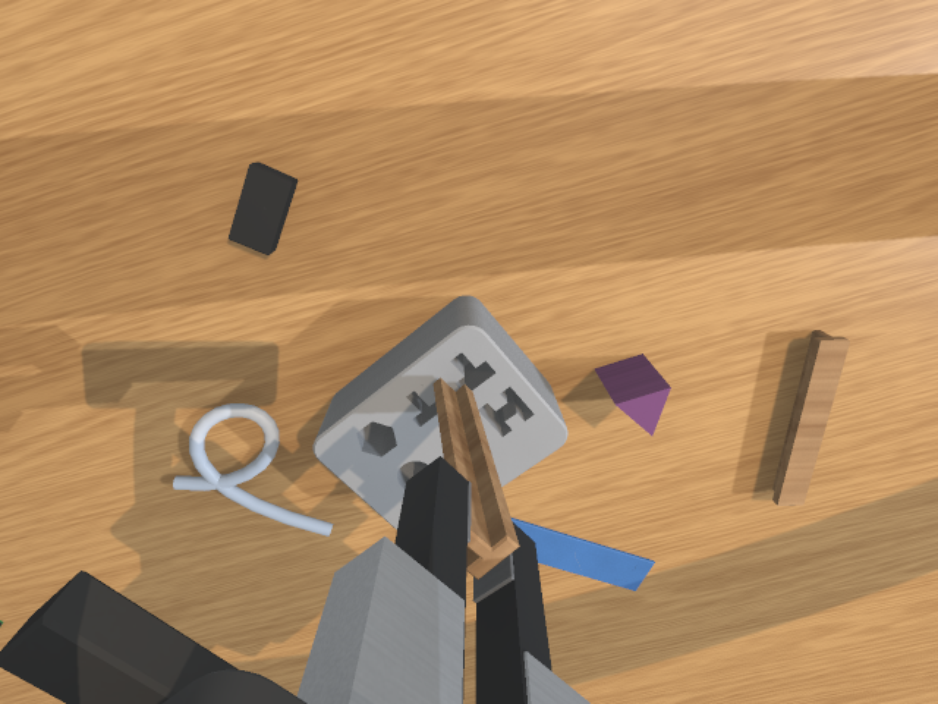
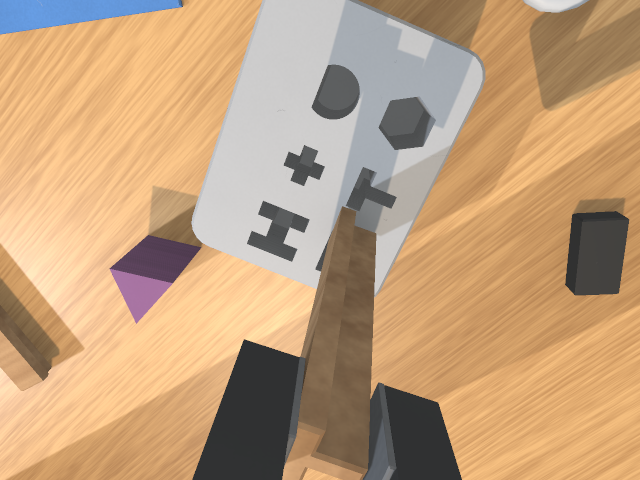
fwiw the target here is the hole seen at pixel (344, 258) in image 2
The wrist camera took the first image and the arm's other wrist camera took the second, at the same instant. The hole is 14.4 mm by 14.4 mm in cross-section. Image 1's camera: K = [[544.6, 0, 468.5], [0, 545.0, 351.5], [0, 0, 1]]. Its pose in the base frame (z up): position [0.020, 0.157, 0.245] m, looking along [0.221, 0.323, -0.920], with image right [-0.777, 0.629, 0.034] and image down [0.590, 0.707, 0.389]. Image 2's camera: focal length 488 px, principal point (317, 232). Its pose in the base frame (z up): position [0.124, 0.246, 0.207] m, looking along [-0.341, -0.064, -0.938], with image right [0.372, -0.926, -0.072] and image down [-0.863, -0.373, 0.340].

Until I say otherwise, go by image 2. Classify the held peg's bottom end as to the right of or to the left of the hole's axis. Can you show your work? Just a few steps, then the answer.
Tip at (354, 230), hole at (344, 258)
Gap along the axis ≈ 1.7 mm
Pushed straight in, it lands at (354, 228)
Its miss has a component of 9.3 px to the right
Scale that way ≈ 3.24 px/mm
Offset = 9.3 / 3.24 = 2.9 mm
So: right
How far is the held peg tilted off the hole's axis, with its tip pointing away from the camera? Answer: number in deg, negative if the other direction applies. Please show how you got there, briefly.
Tip at (354, 230)
50 mm back along its center line: (341, 327)
If it were straight, that would be at (354, 311)
The difference has a component of 16.9 px further from the camera
At about 4.22 px/mm, that's 16.9 / 4.22 = 4.0 mm
Its tail end leans asin(4.0 / 50) = 5° that way, so its tip points nearer to the camera
So: -5
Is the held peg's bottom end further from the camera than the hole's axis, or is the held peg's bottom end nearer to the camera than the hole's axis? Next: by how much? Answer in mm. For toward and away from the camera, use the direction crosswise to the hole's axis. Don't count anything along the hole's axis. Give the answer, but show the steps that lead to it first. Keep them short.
Image 2: tip at (354, 230), hole at (344, 258)
Image 1: tip at (448, 391), hole at (468, 370)
Let g be the gap along the axis, d the offset away from image 2's camera, and s the offset to the right in image 2
s ≈ 2.9 mm
In image 2 it looks -8.7 mm out along the axis: 0.39 g + 0.92 d - 0.02 s = -8.7
In image 1 it looks 6.9 mm out along the axis: 0.42 g - 0.76 d - 0.5 s = 6.9
Solving: g = 1.6 mm, d = -10.1 mm
So: 10.1 mm nearer
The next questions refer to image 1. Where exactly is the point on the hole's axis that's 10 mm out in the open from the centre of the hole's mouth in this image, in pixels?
(469, 382)
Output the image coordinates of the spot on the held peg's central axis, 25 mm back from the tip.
(454, 423)
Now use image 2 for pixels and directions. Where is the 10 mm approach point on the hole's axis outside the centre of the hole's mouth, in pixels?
(344, 271)
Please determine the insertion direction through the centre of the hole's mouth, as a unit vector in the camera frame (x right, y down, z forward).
[0.07, -0.34, 0.94]
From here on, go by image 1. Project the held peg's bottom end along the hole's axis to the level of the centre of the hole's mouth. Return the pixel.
(448, 389)
